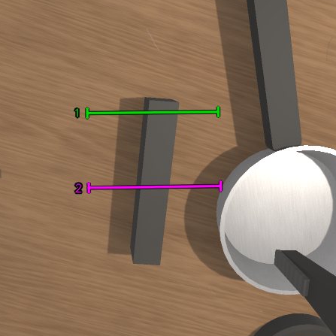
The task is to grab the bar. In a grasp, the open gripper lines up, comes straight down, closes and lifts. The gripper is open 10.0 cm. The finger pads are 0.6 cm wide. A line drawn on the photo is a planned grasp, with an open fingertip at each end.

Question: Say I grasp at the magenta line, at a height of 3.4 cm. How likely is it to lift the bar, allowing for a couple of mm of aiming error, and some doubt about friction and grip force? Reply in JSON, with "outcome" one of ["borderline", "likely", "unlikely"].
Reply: {"outcome": "unlikely"}
